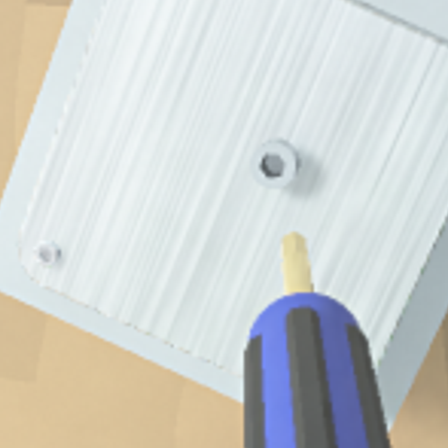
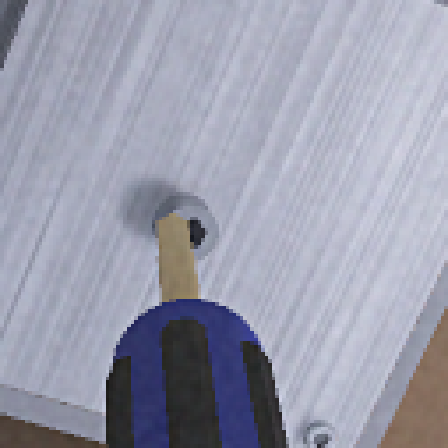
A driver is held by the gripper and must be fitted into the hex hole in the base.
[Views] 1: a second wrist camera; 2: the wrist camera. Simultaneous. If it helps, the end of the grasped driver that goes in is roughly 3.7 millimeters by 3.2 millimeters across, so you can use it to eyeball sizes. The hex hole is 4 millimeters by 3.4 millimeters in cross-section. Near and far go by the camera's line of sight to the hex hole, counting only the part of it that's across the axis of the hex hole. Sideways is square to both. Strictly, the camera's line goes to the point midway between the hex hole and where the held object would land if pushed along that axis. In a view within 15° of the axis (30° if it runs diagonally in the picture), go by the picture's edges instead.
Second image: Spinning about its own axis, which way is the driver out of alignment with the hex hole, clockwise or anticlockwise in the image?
It's out anticlockwise.
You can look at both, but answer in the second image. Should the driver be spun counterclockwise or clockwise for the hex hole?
Clockwise
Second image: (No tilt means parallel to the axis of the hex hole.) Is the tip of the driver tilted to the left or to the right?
The tip is tilted to the right.
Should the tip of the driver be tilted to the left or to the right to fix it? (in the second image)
The tip should be tilted to the left.
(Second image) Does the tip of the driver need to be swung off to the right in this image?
No.
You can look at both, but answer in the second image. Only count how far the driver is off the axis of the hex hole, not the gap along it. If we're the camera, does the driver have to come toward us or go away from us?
away from us
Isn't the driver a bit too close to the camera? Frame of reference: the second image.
Yes
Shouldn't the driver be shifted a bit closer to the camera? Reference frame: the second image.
No
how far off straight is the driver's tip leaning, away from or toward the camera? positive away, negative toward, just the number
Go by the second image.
+10°
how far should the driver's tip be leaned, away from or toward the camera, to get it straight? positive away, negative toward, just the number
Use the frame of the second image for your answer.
-10°
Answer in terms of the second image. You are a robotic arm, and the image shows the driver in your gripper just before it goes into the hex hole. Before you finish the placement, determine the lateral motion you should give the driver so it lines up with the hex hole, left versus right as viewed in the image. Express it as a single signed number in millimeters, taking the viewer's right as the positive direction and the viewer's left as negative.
+1.2 mm
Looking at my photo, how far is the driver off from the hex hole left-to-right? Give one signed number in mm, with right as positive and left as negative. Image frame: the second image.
-1.2 mm
